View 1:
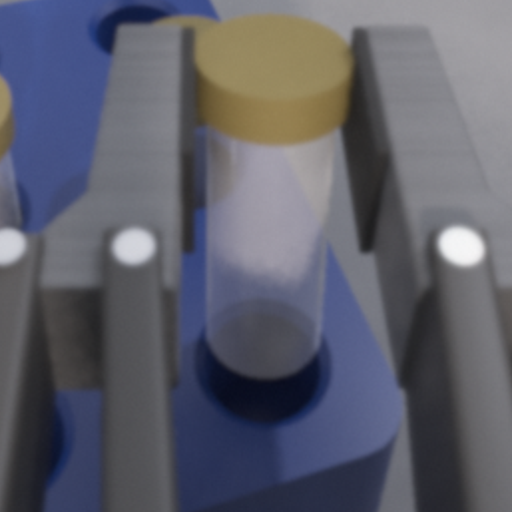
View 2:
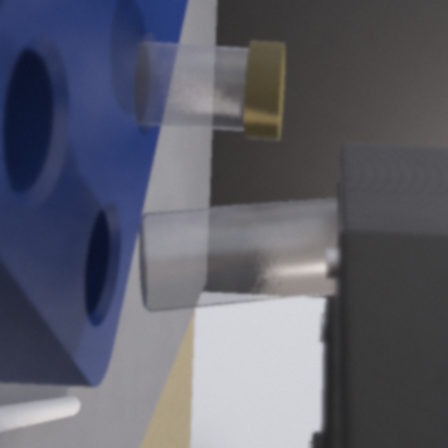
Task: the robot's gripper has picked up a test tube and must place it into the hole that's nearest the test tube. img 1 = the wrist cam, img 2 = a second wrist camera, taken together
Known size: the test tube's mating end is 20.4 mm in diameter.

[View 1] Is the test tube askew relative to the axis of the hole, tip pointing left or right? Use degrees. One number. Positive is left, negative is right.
-1

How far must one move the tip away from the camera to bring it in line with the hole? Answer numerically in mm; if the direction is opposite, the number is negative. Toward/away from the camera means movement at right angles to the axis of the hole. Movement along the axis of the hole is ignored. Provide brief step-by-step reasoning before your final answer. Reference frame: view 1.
View 1: tip at [263, 334], hole at [262, 359]
View 2: tip at [143, 262], hole at [104, 262]
Let g be the gap along the axis, d the offset away from view 1's camera, and s the offset to the right in view 1
s ≈ -0.3 mm
In view 1 it looks 4.3 mm out along the axis: 0.5 g + 0.87 d = 4.3
In view 2 it looks 7.6 mm out along the axis: 0.97 g + 0.2 d + 0.17 s = 7.6
Solving: g = 7.8 mm, d = 0.5 mm
=> -0.5

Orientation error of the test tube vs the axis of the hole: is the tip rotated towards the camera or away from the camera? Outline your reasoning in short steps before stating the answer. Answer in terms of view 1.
If it were straight, the test tube would be seen about 31° from end-on
It's seen about 42° from end-on
Its back end leans 42 - 31 = 11° away from the camera, so its tip points towards the camera
=> Towards
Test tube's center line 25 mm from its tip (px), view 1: [267, 227]
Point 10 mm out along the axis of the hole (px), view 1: [265, 329]
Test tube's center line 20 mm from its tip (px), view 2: [240, 253]
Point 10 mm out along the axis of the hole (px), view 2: [153, 265]
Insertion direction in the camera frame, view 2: [-1.00, -0.06, -0.04]
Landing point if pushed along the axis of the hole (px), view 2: [104, 260]
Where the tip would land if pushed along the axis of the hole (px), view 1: [261, 357]

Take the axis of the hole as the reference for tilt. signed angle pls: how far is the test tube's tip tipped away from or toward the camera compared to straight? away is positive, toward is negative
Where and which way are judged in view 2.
-7°

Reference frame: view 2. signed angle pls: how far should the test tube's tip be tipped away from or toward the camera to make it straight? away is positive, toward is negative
+7°

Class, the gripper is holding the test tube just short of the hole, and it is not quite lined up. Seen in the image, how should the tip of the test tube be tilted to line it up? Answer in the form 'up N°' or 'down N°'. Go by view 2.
up 8°

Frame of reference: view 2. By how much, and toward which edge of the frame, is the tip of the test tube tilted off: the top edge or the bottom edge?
8° toward the bottom edge
